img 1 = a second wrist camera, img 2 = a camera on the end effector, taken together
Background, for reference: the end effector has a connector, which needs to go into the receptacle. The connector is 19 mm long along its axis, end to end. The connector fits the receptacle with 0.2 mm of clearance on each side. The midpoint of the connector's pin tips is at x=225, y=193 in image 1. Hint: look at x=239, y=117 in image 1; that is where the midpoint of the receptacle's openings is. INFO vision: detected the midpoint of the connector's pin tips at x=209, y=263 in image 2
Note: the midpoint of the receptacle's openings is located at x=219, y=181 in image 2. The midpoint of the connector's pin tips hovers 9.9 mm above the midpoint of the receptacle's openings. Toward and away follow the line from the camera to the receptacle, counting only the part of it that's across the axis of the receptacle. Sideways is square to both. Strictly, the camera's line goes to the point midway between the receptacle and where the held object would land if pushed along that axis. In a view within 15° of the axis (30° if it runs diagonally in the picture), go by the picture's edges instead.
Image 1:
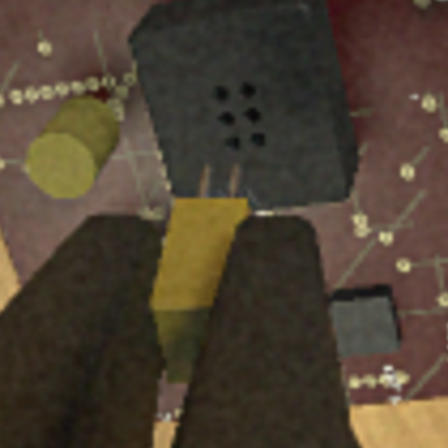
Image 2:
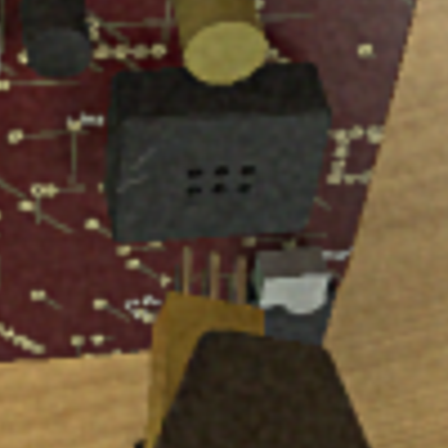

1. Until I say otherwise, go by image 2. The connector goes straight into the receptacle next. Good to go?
No. Swing the connector's tail end 11° right, pivoting on its leading end. Roll it 11° counterclockwise, as seen from its tail end. Move the connector 2.7 mm right and 0.5 mm away from the camera. Then guide it straight in.
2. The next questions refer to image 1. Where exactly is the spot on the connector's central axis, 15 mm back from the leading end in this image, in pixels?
x=202, y=312
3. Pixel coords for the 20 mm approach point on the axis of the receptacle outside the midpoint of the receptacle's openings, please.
x=189, y=222
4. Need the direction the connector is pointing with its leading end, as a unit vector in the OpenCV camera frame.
[0.00, -0.61, 0.79]
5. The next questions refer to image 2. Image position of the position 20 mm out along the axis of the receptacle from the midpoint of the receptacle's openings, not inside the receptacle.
x=259, y=349
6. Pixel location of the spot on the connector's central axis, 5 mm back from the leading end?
x=208, y=308
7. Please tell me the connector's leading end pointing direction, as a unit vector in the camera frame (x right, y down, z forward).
[0.01, -0.70, 0.71]
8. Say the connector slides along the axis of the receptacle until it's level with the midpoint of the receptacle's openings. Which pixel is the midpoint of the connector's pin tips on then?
x=191, y=183
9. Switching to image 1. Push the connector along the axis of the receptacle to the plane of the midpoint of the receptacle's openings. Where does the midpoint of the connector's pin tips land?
x=247, y=143
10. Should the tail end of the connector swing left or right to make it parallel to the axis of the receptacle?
Left
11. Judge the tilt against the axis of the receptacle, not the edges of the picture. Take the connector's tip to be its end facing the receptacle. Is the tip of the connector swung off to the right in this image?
No.
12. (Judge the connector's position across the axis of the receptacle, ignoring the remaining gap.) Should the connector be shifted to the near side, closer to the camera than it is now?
Yes
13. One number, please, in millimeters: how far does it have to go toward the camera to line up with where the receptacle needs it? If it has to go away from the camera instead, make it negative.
+2.1 mm
